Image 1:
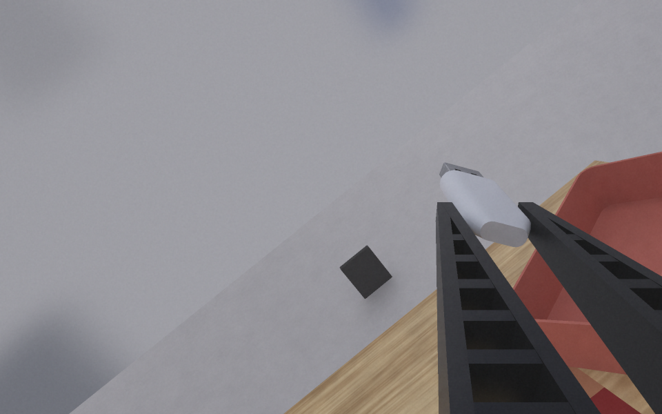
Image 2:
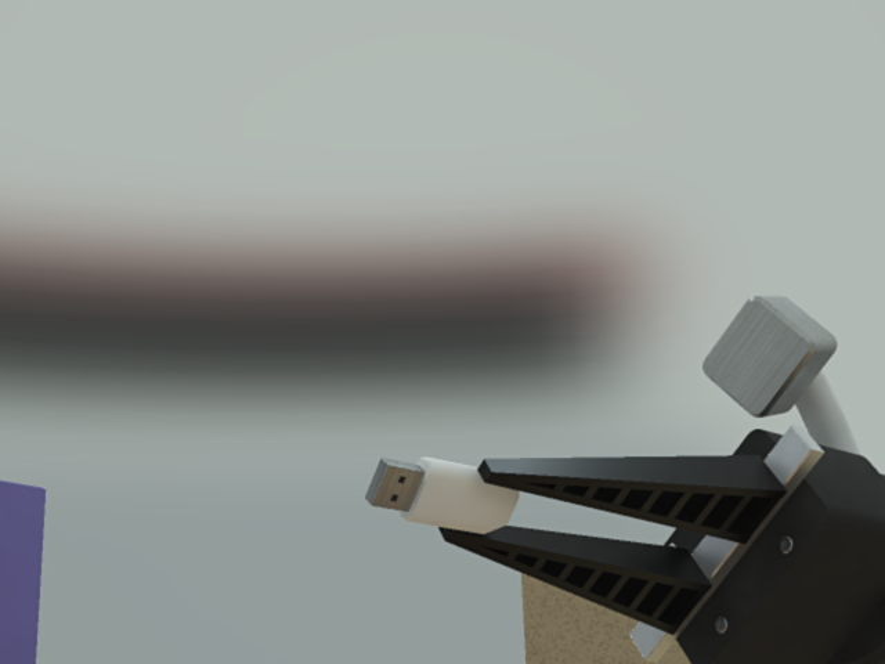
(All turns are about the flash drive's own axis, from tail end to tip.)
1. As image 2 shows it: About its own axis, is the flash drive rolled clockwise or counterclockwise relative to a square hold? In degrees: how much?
counterclockwise, 15°

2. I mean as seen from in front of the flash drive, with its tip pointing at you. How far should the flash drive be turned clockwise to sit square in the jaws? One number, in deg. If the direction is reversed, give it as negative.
15

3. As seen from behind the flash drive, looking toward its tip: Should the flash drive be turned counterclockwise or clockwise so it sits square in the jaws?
counterclockwise

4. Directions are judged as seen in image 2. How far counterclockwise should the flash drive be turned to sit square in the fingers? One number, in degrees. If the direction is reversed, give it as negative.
-15
